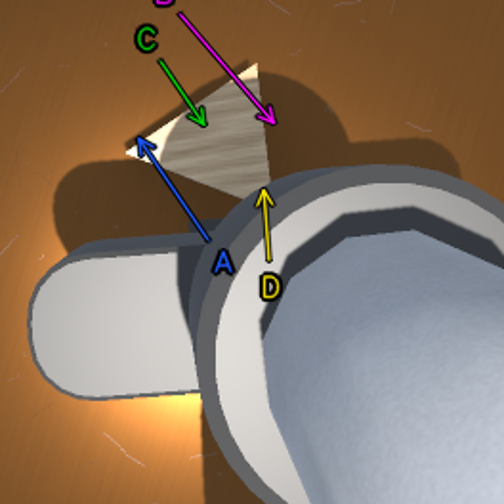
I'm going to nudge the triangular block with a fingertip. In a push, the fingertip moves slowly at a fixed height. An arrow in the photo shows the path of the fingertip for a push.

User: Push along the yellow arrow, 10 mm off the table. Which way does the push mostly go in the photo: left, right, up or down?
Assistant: up

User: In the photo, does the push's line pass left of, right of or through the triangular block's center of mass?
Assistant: Right of it

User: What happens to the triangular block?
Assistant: It slides, and turns counterclockwise by about 15° (seen from above).
